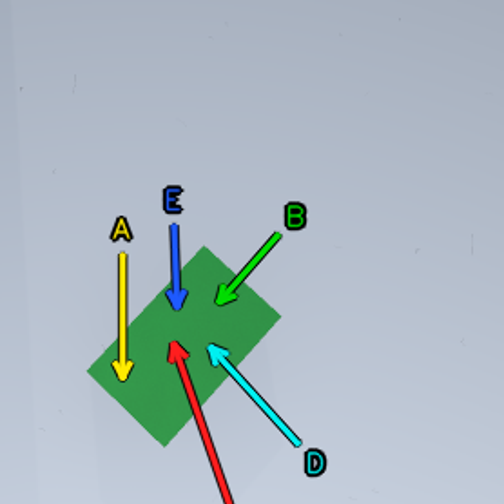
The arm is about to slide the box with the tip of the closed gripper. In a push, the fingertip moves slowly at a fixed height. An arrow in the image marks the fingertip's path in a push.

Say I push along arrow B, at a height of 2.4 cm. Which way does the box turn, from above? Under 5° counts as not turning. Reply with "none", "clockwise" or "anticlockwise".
none
